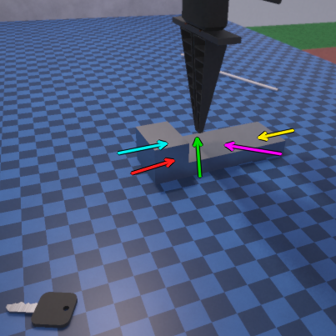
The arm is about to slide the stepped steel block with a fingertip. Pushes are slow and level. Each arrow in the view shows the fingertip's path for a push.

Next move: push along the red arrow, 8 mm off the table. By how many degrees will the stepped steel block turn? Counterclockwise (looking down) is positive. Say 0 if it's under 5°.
0

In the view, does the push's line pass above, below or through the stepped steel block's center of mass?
Through it

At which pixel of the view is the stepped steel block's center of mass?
[201, 148]
